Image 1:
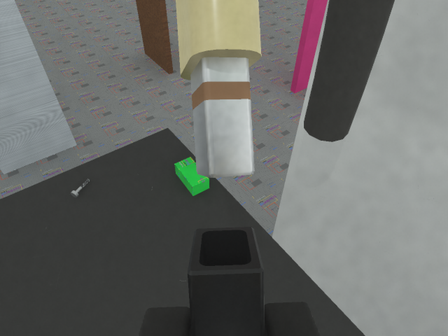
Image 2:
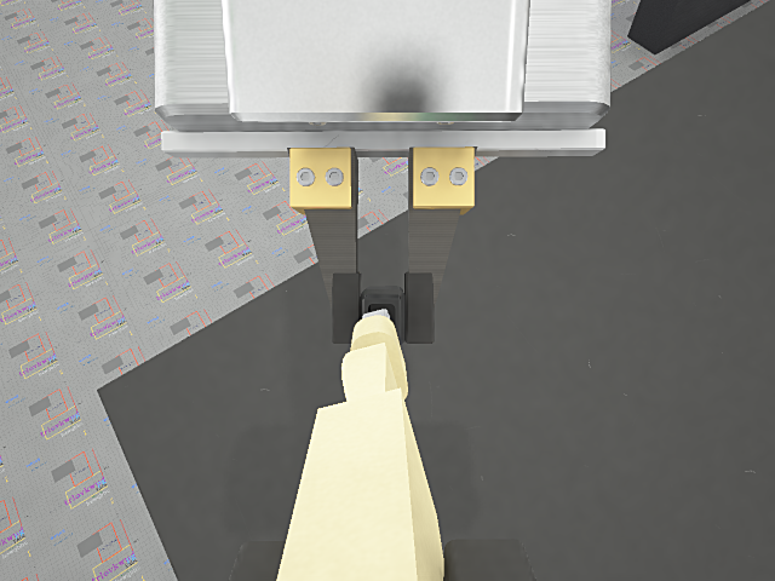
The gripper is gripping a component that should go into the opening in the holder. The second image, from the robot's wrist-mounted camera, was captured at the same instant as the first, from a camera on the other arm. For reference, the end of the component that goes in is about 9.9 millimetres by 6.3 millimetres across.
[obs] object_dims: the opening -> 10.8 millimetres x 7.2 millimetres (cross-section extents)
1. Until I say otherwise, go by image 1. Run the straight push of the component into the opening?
Not yet. Swing the component's tail end 11.1° towards the camera, pivoting on its tip. Roll it 14.9° clockwise, as seen from its tail end. Then guide it straight in.
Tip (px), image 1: (223, 174)
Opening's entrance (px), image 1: (224, 245)
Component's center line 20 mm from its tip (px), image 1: (215, 31)
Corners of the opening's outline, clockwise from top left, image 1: (202, 231), (245, 229), (252, 264), (198, 266)
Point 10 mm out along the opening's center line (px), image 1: (222, 181)
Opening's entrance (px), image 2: (381, 324)
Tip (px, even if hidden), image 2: (379, 329)
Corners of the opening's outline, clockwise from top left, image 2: (367, 303), (395, 303), (395, 344), (367, 344)
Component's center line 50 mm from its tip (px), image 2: (379, 429)
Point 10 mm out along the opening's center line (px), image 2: (380, 328)
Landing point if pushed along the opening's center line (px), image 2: (380, 324)
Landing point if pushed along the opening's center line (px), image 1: (226, 245)

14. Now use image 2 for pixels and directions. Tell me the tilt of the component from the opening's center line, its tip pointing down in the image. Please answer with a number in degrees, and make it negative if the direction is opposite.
-11.1
